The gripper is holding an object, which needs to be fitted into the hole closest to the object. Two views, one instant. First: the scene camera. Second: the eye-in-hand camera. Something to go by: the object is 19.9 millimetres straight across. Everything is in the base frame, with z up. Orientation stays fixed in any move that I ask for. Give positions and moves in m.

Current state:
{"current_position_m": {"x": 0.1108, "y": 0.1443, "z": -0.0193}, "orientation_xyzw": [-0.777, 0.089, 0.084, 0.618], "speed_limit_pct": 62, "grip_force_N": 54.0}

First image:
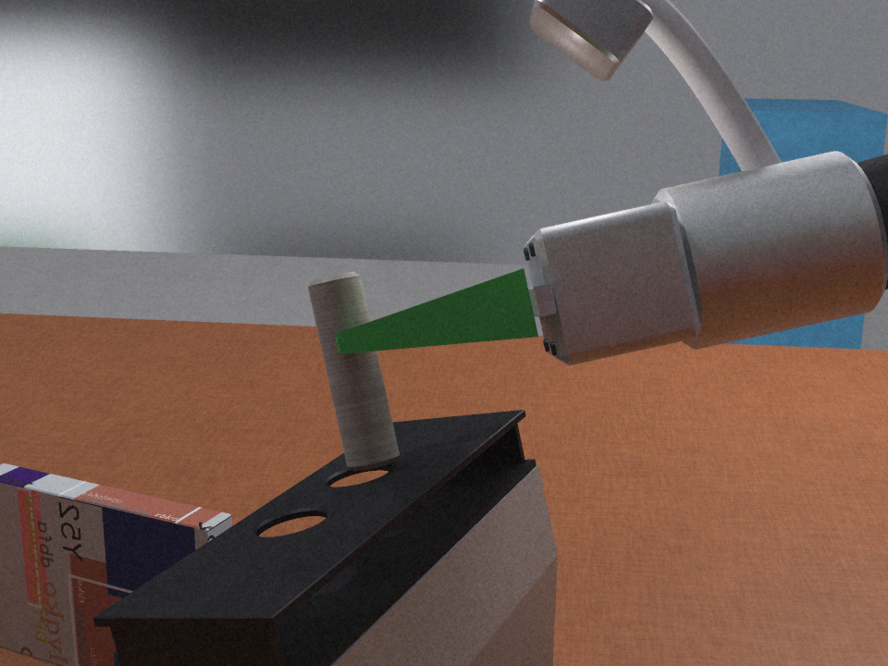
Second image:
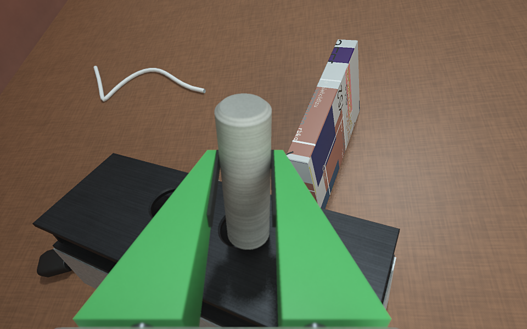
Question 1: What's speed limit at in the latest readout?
62%
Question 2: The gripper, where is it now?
{"x": 0.1108, "y": 0.1443, "z": -0.0193}
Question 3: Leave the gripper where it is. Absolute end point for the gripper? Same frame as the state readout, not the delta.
{"x": 0.1108, "y": 0.1443, "z": -0.0193}
